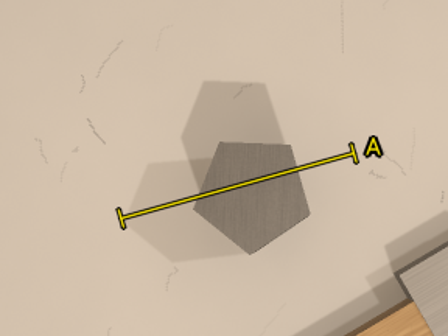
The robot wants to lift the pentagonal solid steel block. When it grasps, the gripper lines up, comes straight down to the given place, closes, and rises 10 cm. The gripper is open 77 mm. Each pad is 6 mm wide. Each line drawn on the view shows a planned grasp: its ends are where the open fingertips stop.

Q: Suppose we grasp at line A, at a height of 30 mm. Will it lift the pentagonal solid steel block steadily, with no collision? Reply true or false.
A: true
